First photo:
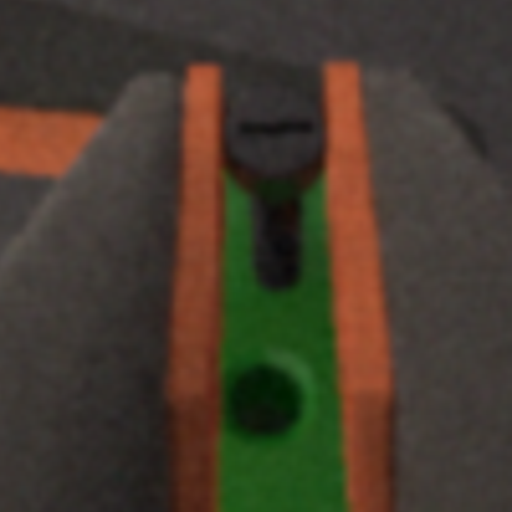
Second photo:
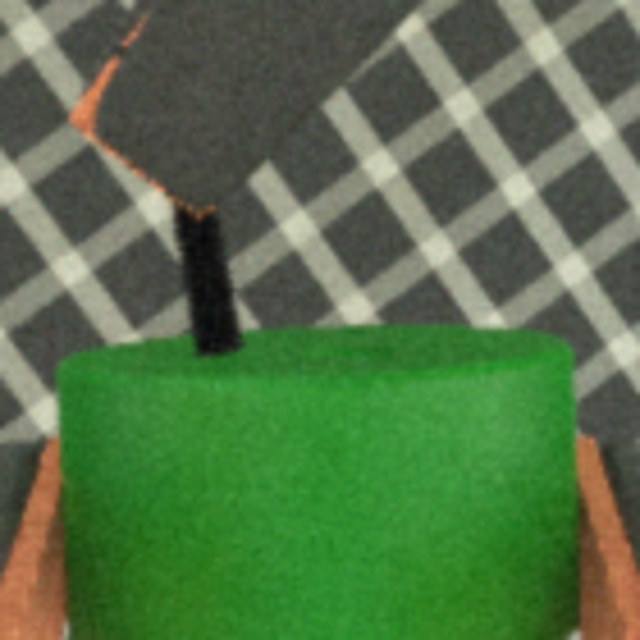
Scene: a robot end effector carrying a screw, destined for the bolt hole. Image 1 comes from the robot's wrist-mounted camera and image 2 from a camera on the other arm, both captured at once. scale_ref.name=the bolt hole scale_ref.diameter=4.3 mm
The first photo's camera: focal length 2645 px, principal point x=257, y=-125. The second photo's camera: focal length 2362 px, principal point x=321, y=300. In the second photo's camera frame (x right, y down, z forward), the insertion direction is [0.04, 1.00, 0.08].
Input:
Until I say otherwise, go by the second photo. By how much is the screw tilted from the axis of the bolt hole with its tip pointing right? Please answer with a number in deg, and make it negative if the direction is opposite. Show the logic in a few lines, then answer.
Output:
Tip at x=220, y=351
10 mm back along its center line: x=188, y=176
If it were straight, that would be at x=212, y=173
The difference has a component of 23.4 px left
At about 18.0 px/mm, that's 23.4 / 18.0 = 1.3 mm
Its back end leans asin(1.3 / 10) = 7° that way, so its tip points right
Final answer: 7
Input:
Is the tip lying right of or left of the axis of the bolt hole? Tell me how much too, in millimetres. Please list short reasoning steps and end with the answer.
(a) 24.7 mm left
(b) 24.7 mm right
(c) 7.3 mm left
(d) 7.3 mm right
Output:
Tip at x=220, y=351, bolt hole at x=350, y=351
Gap along the axis ≈ 0.3 mm
Pushed straight in, it lands at x=220, y=357
Its miss has a component of 130.1 px left
Scale that way ≈ 17.81 px/mm
Offset = 130.1 / 17.81 = 7.3 mm
Final answer: c
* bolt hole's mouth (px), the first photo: x=267, y=397
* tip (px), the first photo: x=277, y=270
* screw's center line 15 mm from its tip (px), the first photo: x=275, y=151
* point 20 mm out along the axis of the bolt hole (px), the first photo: x=275, y=298
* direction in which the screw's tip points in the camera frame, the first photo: [0.02, 0.54, 0.84]
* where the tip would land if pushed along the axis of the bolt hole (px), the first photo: x=277, y=272
